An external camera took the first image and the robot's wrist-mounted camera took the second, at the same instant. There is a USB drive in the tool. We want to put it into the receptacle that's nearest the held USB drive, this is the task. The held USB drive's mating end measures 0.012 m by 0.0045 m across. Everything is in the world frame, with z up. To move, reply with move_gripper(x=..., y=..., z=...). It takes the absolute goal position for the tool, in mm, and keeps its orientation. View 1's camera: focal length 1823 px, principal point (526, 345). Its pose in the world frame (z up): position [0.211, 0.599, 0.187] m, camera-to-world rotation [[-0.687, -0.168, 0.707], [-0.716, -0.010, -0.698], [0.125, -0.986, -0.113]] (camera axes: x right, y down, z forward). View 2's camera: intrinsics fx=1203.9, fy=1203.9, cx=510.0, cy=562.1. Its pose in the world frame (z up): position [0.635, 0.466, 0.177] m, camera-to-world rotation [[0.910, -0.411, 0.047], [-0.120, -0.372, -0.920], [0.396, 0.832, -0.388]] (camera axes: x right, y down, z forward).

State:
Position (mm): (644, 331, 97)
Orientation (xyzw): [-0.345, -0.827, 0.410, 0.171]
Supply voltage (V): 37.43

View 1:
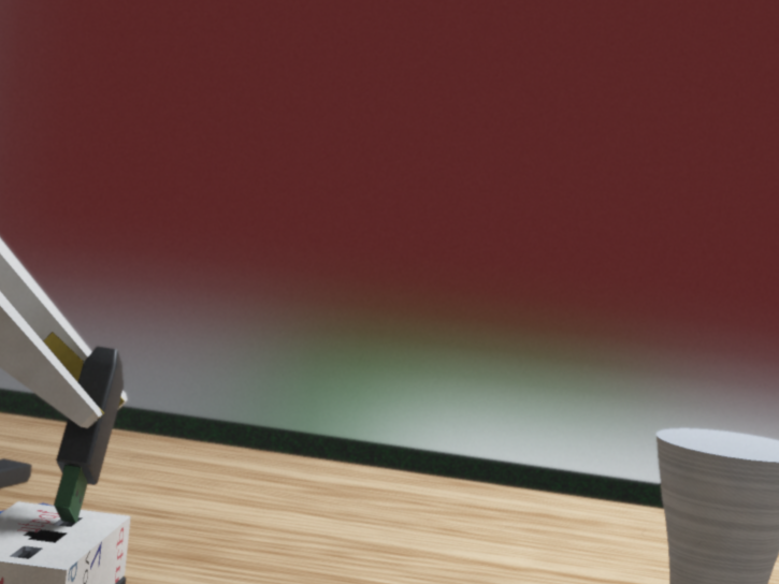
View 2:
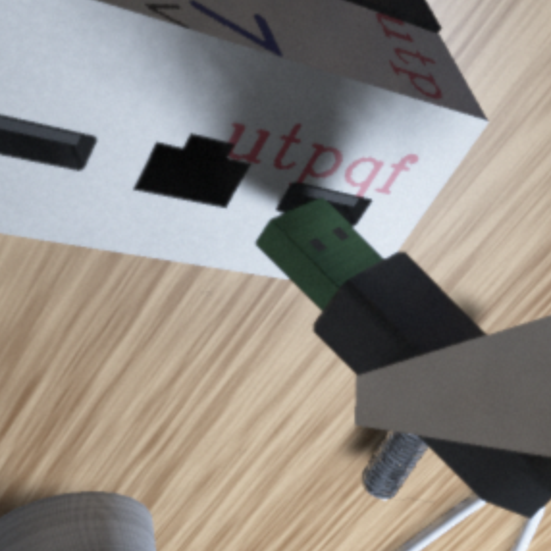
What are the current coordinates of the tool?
(644, 331, 97)
